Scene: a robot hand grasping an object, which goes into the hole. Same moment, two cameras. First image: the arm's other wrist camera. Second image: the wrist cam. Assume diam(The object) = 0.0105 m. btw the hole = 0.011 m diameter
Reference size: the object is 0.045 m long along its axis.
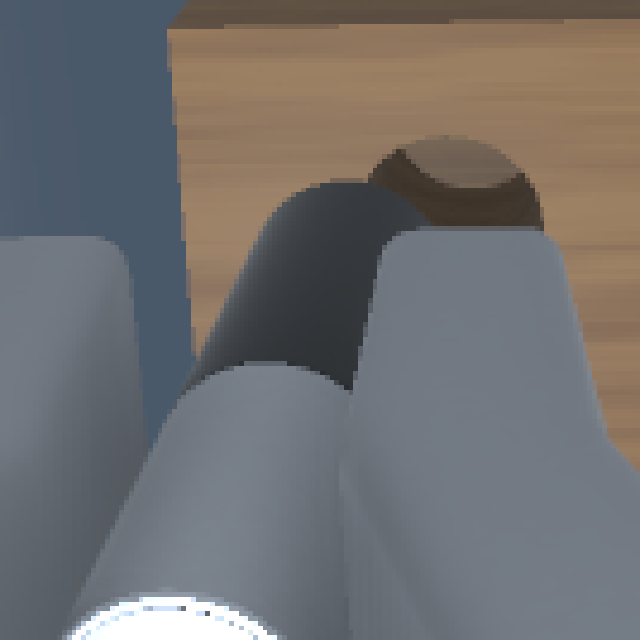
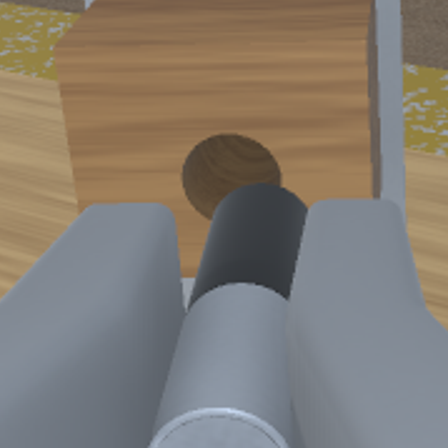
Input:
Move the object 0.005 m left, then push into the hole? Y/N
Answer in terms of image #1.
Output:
No. That move goes the wrong way. Tilt the object's tail end 3° towards the camera, pivoting on its tip. Shift the object 0.005 m right. Then slide it straight in.
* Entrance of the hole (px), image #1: (448, 228)
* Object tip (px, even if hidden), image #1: (351, 271)
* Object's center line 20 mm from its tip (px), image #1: (289, 435)
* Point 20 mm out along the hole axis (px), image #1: (424, 354)
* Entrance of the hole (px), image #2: (231, 180)
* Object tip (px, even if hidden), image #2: (263, 230)
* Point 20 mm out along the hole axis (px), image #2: (203, 264)
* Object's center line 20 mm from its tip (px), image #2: (247, 319)
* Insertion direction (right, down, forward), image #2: [0.02, -0.46, 0.89]
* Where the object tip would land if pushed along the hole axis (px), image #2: (273, 188)
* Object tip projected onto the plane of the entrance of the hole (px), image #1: (369, 212)
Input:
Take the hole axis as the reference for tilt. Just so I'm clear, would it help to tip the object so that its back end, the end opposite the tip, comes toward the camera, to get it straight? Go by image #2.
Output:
No
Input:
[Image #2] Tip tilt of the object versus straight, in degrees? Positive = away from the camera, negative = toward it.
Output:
+3°
